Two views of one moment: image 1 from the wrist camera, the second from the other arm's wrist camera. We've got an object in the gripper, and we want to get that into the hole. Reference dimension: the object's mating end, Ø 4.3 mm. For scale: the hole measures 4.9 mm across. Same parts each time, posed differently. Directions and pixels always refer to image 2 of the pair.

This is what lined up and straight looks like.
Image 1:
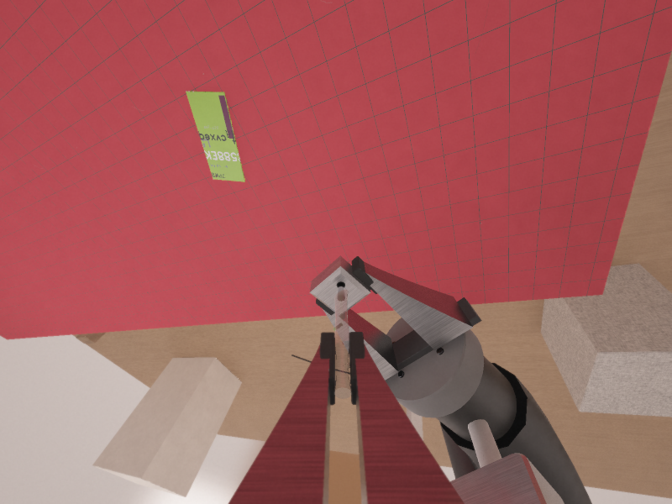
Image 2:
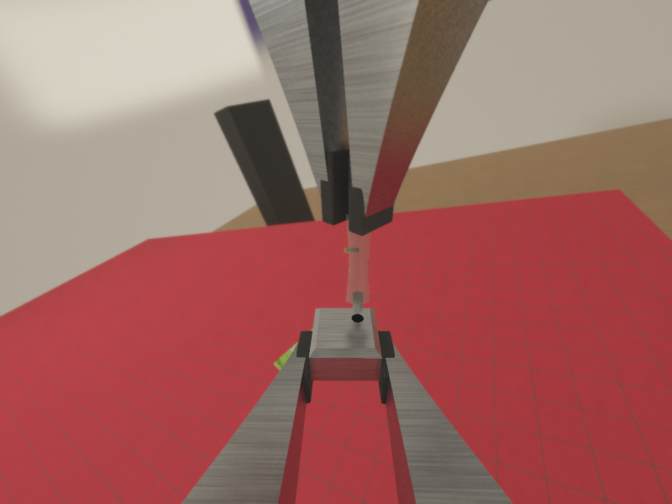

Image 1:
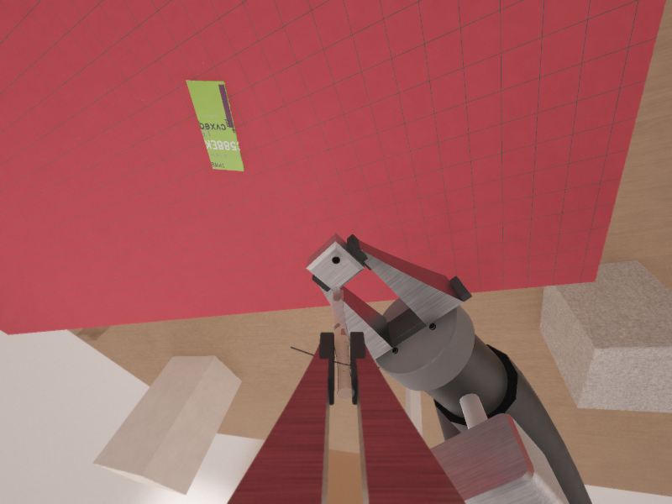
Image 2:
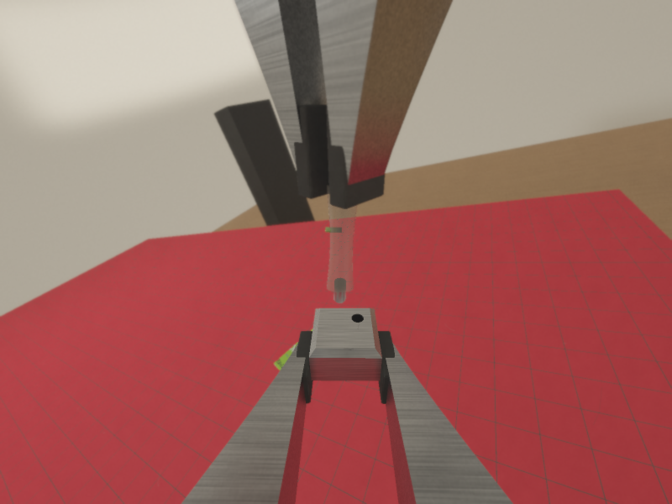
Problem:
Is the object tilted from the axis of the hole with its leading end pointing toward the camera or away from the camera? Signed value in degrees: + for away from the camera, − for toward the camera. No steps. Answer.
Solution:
2.6
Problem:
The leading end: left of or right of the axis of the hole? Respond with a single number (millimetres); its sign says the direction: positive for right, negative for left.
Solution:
-7.2
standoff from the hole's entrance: 16.4 mm

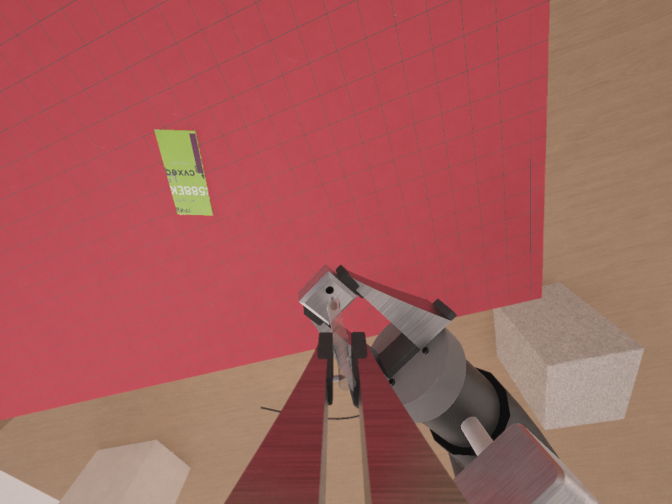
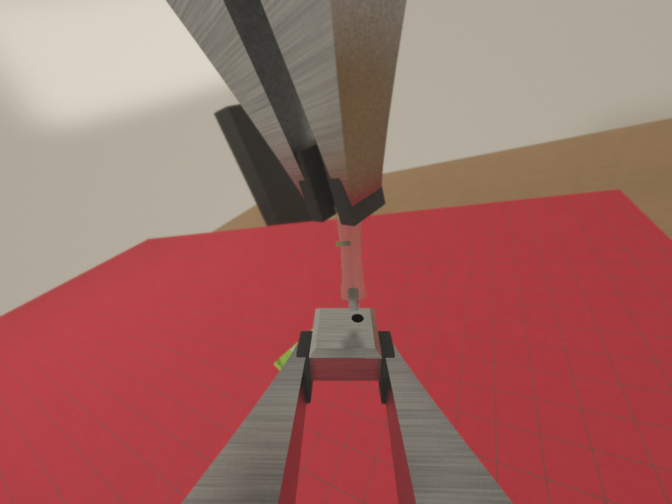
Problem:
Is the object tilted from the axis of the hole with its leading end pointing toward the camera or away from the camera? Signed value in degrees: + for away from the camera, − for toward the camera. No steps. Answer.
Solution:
-2.8
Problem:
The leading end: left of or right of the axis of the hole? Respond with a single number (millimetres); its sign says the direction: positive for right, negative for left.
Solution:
-1.5
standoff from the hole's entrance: 7.6 mm
